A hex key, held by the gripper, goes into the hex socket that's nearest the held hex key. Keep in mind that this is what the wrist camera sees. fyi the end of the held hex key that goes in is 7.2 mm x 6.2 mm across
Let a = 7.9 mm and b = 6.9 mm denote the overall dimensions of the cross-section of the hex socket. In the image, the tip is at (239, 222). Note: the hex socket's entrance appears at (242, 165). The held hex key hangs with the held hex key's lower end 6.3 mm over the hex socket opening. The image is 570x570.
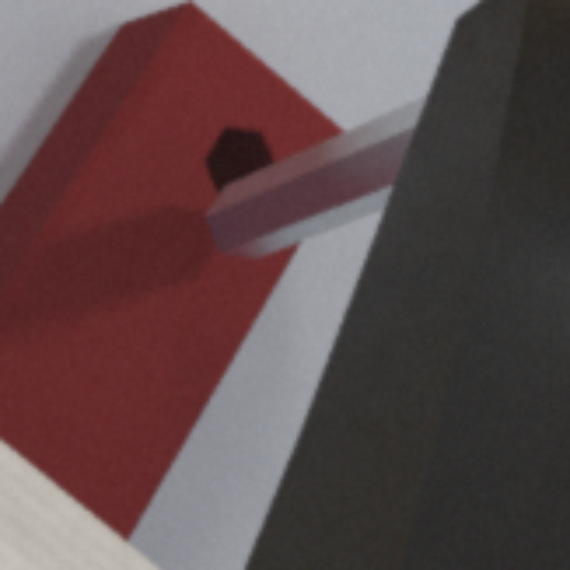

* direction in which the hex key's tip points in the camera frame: [-0.52, 0.32, 0.79]
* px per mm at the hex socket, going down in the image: 10.6
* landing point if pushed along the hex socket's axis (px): (205, 229)
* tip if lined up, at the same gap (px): (276, 158)

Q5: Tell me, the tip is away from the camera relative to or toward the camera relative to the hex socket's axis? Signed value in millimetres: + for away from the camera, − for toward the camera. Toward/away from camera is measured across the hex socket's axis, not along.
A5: -5.1

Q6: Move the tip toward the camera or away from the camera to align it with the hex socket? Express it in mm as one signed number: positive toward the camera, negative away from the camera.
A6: -5.1

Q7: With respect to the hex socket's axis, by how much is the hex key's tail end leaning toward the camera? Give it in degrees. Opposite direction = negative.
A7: 5.7

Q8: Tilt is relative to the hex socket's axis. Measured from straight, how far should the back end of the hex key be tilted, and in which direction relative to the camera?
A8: 5.7°, away from the camera

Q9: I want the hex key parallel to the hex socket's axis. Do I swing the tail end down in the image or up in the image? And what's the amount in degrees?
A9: down, 5.1°

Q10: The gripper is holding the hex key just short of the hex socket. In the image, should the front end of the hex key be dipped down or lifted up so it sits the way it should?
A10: up

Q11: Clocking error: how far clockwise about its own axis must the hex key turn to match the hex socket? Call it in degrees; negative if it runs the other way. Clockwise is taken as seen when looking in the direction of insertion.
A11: -2.3
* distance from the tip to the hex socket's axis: 7.2 mm
